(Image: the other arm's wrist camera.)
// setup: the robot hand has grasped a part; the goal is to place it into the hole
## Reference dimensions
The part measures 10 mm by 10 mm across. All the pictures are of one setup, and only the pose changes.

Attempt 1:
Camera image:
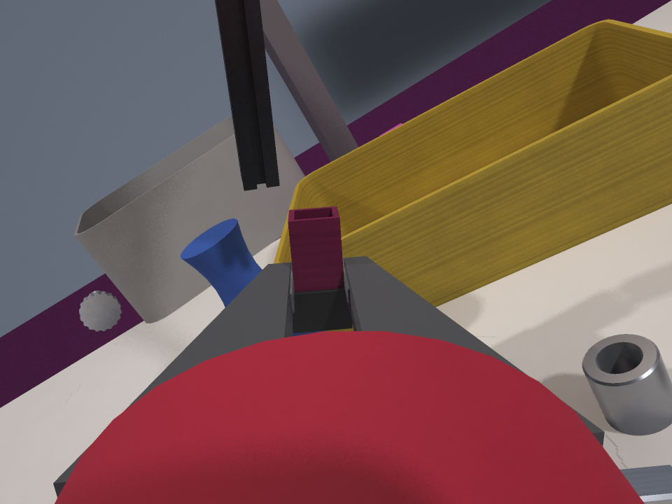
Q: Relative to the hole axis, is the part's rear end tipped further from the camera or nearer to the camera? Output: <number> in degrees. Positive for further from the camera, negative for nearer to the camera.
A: -17
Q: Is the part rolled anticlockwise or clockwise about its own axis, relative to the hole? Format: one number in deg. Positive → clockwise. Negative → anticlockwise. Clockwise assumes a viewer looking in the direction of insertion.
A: -9

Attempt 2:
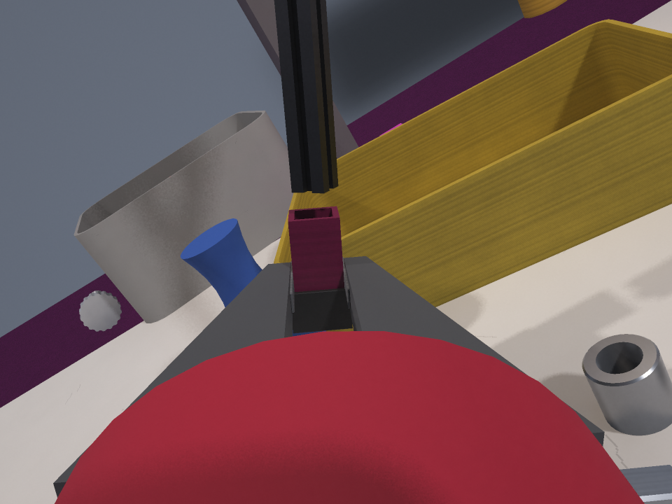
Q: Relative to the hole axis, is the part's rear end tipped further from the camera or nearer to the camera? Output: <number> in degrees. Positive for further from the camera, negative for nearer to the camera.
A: 0
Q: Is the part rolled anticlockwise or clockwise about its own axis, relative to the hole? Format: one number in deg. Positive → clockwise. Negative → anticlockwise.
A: 27

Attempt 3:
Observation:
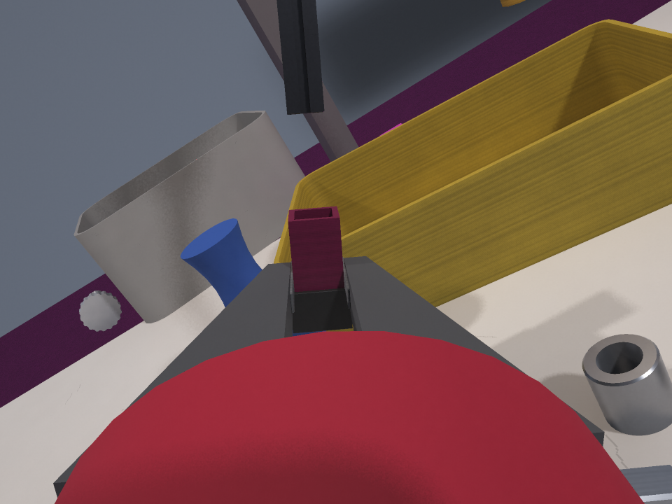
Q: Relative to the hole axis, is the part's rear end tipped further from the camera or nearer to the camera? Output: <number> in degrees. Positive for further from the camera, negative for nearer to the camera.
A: 5
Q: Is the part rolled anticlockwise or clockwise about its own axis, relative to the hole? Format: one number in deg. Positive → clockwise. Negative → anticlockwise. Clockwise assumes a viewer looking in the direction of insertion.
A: -2

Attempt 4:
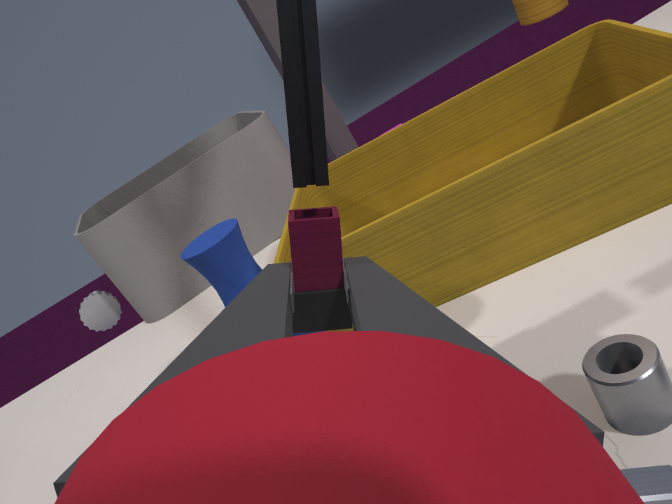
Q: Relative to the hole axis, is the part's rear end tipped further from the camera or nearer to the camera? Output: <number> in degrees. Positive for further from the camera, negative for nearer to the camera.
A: 0
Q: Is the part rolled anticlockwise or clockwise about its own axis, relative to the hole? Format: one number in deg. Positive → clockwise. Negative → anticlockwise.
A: 0

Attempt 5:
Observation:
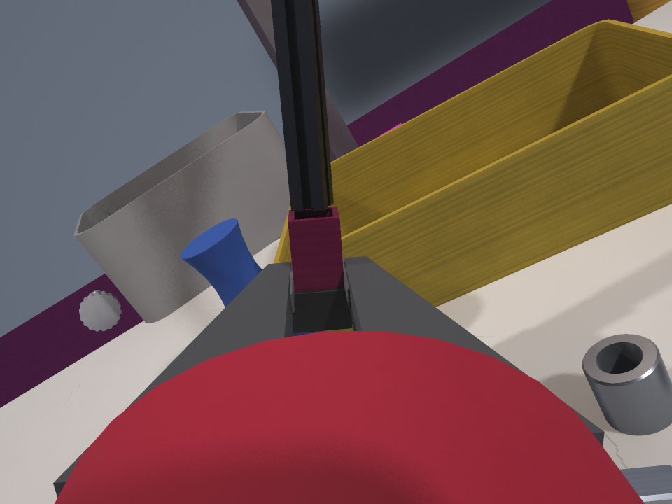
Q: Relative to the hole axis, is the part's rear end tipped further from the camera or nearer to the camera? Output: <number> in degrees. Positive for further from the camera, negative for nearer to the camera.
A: 1
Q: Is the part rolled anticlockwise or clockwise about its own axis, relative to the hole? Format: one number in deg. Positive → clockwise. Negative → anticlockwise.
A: 18

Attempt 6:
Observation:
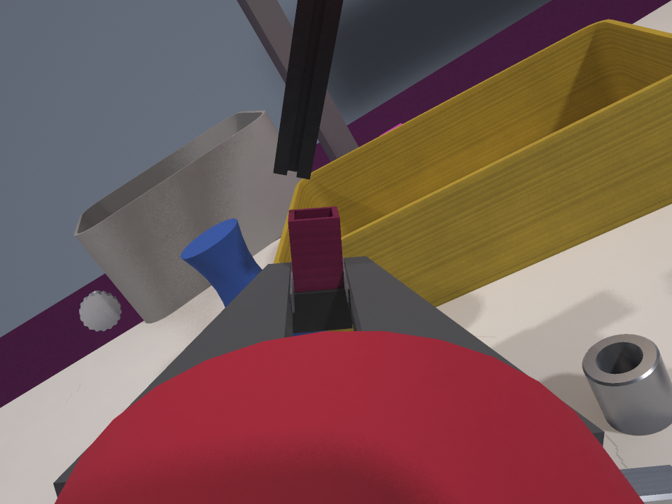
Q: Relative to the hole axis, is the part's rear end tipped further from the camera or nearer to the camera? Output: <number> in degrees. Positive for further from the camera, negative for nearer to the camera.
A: -22
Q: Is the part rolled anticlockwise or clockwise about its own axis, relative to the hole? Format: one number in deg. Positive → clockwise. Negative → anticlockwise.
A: 3

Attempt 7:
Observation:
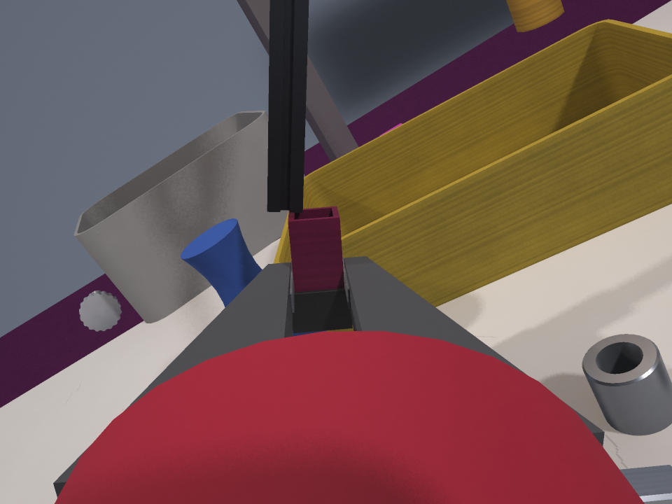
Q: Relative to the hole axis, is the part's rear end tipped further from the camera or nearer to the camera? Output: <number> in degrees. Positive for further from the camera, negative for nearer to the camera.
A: 2
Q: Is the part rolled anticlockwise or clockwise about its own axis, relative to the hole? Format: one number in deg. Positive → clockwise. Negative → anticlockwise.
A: -1

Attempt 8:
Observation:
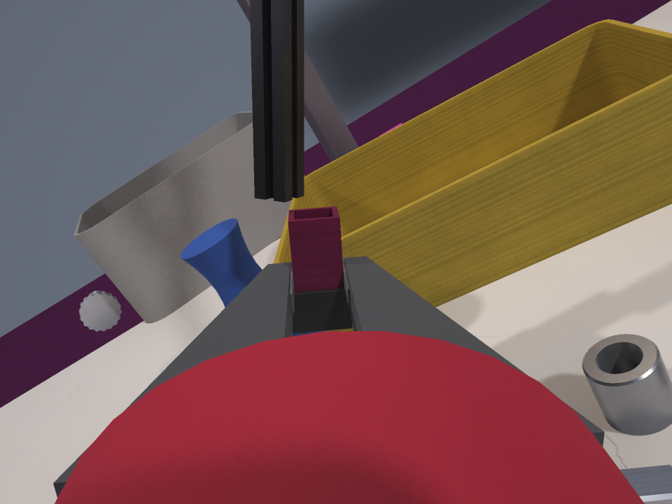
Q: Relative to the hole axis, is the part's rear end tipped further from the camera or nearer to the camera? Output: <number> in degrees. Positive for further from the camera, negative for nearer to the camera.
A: 0
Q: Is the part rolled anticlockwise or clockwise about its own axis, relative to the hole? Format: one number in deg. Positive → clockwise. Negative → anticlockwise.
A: 31
